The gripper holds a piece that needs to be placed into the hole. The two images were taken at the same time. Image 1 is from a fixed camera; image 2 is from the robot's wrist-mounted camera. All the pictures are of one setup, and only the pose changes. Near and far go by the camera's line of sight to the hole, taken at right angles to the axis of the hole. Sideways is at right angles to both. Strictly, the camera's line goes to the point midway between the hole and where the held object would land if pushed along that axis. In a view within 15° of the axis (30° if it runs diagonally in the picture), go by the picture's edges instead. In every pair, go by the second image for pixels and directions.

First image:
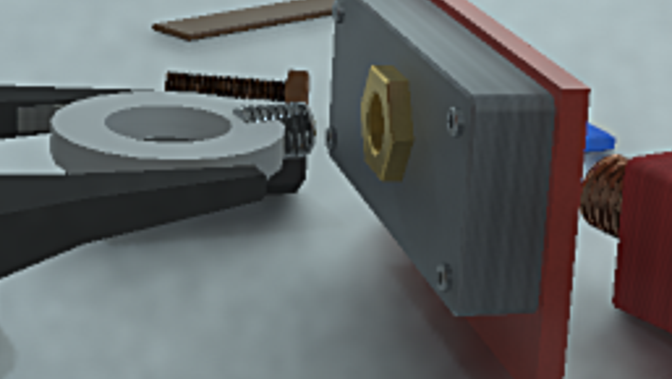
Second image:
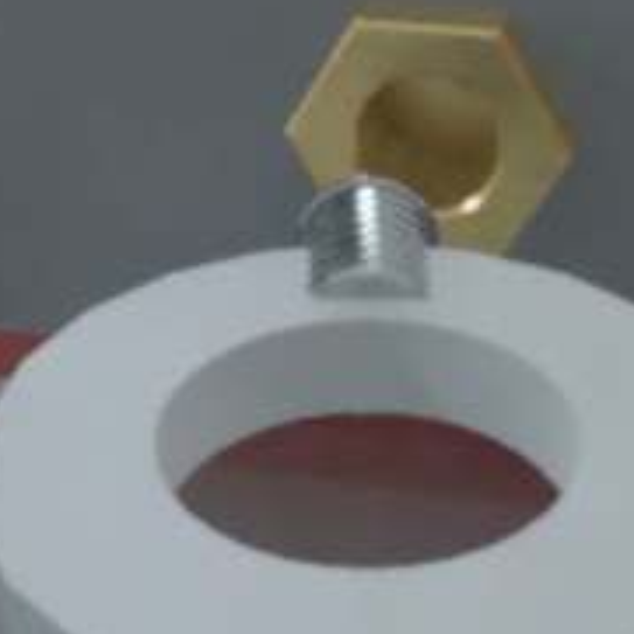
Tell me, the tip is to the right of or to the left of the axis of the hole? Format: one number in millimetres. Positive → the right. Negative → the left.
-1.1
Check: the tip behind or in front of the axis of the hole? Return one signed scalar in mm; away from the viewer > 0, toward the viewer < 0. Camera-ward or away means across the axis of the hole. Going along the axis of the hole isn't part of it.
+1.9
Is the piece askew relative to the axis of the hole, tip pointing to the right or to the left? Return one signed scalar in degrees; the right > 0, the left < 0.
-10.9
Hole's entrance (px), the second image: [425, 146]
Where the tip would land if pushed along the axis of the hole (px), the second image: [402, 161]

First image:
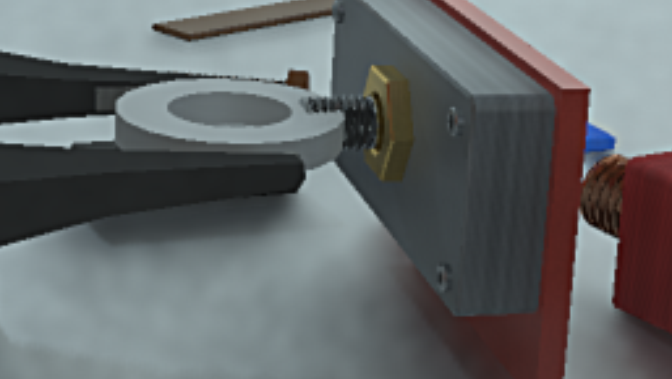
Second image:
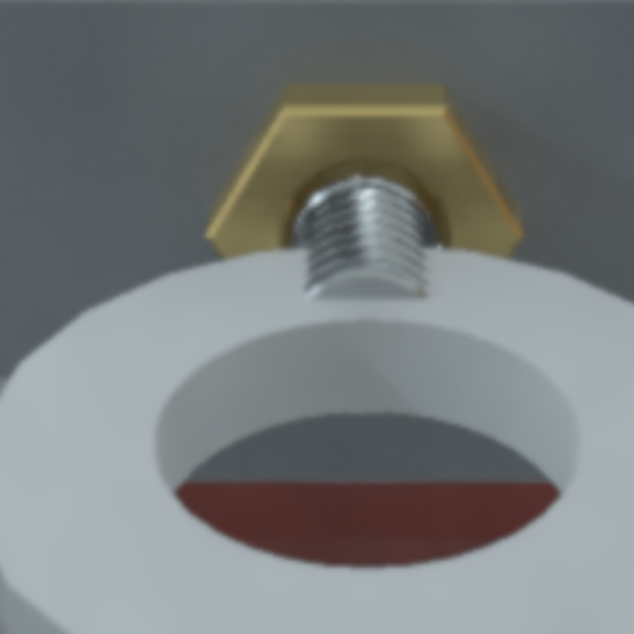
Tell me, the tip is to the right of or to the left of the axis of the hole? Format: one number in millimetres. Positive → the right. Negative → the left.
0.0
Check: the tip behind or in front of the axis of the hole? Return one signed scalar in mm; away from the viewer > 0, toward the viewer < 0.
0.0
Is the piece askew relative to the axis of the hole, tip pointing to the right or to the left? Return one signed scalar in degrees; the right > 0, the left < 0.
-0.4
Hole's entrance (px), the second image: [364, 238]
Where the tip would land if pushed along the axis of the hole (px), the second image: [364, 238]
